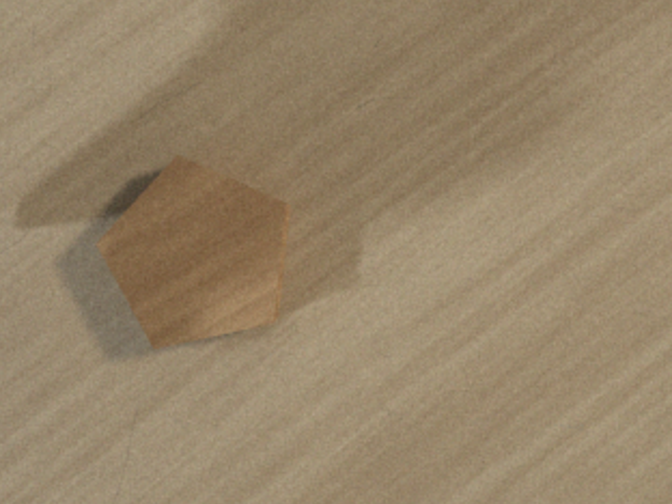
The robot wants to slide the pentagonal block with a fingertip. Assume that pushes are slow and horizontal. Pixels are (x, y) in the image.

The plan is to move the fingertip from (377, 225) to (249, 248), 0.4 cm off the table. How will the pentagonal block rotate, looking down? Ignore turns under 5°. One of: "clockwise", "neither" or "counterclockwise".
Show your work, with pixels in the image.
In the image, it goes mostly left.
The center of mass is at (202, 253).
The push's line passes through the center of mass.
Pushing left, through the center of mass, slides it with almost no turn.
Answer: neither
